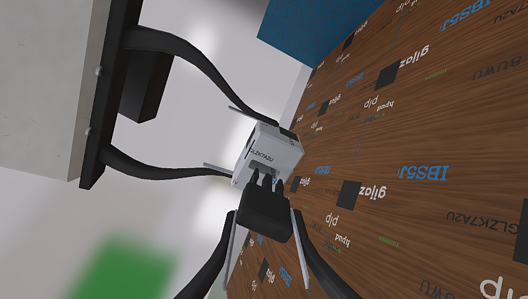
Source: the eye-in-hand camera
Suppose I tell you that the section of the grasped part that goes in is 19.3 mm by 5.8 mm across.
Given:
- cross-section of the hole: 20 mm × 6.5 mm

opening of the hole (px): (264, 169)
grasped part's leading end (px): (267, 177)
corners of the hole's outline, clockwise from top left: (251, 158), (280, 171), (276, 179), (247, 167)
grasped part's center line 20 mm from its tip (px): (266, 194)
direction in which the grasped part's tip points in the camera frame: [0.04, -0.31, 0.95]
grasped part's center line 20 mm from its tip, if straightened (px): (268, 199)
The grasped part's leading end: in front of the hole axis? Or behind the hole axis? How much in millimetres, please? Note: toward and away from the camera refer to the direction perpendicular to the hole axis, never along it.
1.0 mm behind
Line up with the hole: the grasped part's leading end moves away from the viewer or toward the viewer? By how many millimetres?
1.0 mm toward
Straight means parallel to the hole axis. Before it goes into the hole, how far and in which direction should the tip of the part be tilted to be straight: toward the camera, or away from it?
7° toward the camera
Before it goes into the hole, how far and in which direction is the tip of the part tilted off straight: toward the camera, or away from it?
7° away from the camera
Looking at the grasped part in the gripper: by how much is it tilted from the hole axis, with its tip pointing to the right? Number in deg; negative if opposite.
3
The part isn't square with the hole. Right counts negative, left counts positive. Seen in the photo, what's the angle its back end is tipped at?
3°
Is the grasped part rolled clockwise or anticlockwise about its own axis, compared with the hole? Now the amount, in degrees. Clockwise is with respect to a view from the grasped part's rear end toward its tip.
1° anticlockwise
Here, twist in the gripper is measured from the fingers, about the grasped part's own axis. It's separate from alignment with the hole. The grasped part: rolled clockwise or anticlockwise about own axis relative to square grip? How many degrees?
27° clockwise
